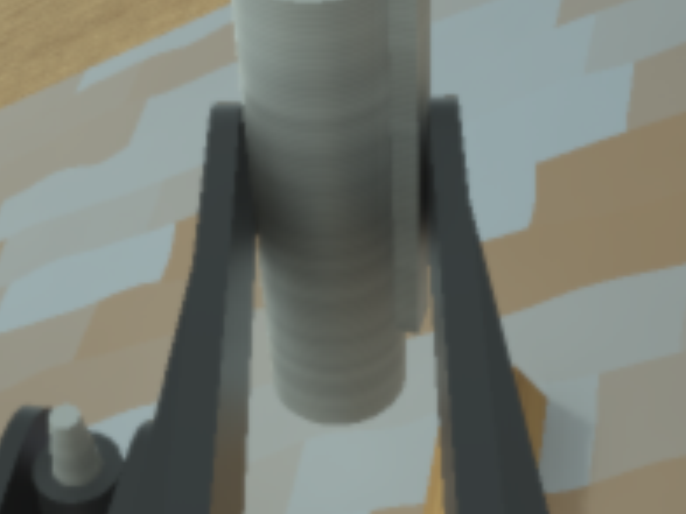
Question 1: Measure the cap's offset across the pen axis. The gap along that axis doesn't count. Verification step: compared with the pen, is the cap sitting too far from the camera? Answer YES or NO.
NO
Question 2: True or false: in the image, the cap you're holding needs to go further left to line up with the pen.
True
